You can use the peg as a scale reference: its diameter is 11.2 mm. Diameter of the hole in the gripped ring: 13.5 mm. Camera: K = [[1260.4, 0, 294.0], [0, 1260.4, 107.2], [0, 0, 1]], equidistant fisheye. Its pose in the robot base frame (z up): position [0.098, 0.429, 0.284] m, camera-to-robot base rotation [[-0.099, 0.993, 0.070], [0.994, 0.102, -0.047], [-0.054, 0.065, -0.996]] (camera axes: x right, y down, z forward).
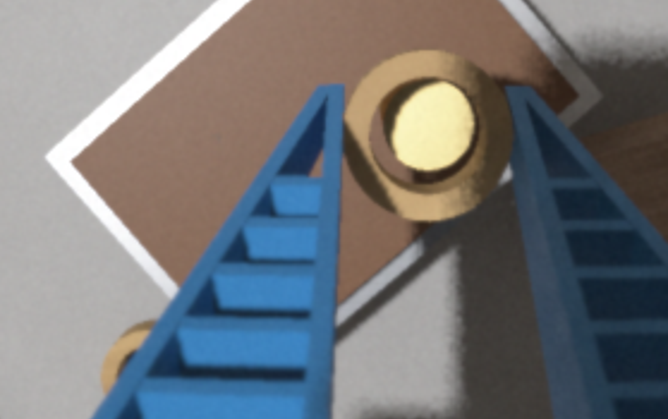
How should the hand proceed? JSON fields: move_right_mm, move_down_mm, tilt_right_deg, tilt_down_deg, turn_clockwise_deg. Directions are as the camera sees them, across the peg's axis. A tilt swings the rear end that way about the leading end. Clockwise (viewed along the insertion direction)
{"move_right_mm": 0.6, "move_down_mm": -0.4, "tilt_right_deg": 0, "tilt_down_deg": 0, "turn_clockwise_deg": 0}
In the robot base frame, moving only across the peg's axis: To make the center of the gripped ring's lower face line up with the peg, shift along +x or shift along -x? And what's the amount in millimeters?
0 mm
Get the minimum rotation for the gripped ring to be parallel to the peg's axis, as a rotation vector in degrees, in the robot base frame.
[0, 0, 0]
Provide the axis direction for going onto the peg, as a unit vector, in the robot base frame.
[0.00, 0.00, -1.00]
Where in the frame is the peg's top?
x=428, y=124
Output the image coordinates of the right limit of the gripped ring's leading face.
x=504, y=129
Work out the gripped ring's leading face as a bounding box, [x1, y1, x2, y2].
[344, 48, 503, 208]
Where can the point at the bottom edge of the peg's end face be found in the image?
x=427, y=169
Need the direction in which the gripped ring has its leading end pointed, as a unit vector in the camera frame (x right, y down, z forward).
[0.05, -0.06, 1.00]
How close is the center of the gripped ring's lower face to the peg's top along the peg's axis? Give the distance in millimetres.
Can't tell exactly from nearly end-on: roughly 0 to 5 mm. A side view would settle it.
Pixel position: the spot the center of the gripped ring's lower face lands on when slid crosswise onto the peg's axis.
x=429, y=126
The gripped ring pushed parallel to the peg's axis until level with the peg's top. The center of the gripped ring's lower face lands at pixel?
x=423, y=127
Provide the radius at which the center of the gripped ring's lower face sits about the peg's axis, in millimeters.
1
